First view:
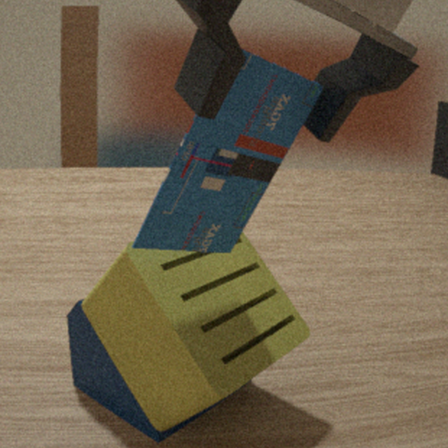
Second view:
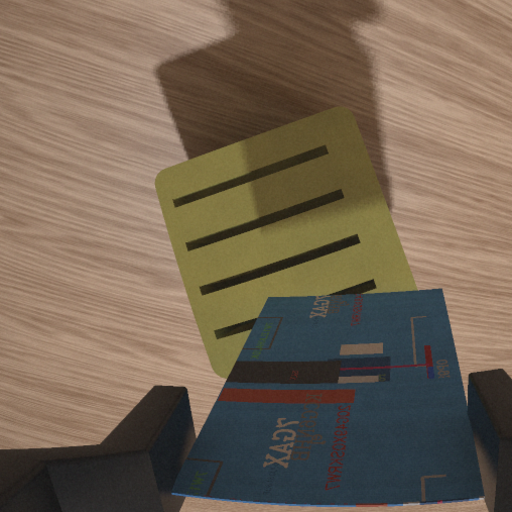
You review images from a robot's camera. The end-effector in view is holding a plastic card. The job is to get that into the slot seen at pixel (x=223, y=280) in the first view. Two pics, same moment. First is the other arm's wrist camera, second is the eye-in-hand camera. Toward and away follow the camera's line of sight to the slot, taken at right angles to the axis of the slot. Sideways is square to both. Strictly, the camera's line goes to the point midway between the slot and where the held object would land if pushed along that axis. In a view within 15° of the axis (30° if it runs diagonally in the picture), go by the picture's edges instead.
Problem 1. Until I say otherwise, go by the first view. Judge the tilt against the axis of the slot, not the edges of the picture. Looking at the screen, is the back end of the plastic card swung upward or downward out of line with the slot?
upward
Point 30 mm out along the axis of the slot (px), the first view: (263, 244)
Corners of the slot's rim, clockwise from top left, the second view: (199, 286), (357, 233), (360, 243), (201, 295)
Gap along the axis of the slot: 9.8 mm
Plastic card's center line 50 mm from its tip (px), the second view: (340, 388)
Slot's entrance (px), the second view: (278, 266)
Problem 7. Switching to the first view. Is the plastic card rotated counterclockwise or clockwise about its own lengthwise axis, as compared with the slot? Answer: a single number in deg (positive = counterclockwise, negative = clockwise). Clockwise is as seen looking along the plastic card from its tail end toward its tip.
-16
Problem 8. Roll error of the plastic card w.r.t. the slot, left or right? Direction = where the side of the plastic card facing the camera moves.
Left
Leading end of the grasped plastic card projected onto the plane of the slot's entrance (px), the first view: (173, 262)
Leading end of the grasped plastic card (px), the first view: (184, 250)
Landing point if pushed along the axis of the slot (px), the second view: (354, 292)
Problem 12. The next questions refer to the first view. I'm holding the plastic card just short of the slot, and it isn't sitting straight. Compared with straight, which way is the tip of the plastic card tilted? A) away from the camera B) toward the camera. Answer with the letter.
B
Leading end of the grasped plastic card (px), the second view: (354, 295)
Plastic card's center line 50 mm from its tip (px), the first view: (238, 148)
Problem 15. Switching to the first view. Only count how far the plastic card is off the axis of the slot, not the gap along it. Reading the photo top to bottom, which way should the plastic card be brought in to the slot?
Toward the bottom
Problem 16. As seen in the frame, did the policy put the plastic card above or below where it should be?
Above
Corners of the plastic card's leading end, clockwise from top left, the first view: (134, 247), (226, 252), (227, 253), (135, 248)
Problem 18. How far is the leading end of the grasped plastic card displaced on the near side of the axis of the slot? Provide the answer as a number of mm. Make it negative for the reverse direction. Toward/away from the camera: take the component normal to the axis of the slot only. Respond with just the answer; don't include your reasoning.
15.8
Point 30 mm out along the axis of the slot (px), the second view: (260, 269)
